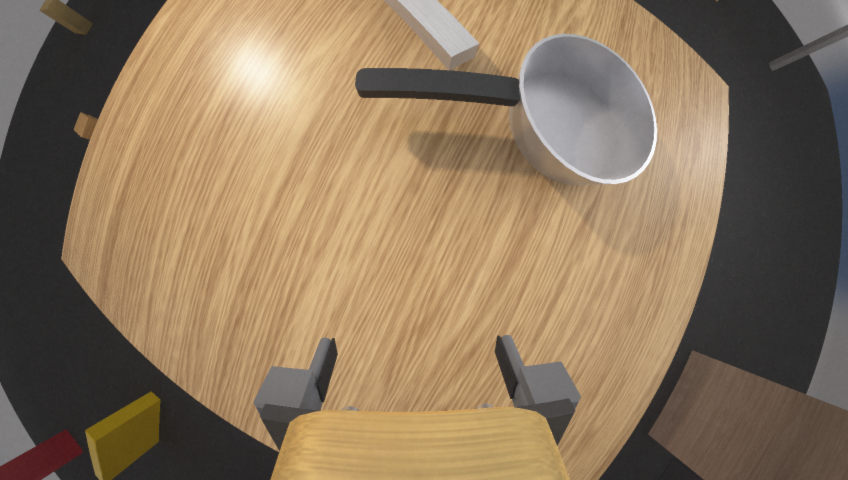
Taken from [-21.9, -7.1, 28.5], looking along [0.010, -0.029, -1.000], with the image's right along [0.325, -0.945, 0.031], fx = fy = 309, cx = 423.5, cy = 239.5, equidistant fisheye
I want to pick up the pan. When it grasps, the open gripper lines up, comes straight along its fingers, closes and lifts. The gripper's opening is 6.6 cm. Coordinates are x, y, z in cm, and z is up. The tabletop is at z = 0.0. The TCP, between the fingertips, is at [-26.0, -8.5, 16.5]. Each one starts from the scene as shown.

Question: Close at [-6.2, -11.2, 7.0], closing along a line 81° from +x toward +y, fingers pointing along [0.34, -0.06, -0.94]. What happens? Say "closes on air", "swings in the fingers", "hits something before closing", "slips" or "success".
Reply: closes on air

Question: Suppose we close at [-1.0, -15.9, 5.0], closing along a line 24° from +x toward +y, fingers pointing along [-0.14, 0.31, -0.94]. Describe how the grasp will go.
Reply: It swings in the fingers, since they grip too far from its center of mass.
